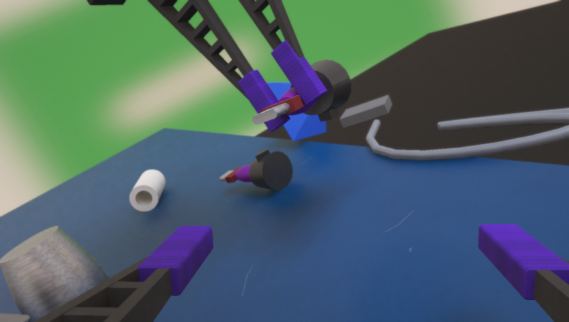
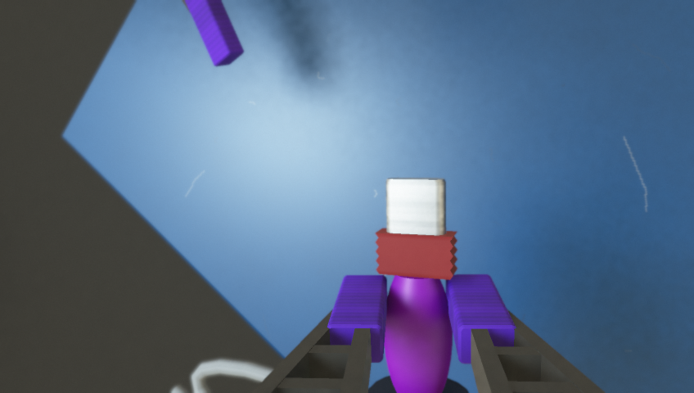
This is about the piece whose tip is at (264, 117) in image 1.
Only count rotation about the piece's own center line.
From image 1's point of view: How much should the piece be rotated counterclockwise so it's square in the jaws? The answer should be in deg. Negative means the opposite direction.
15
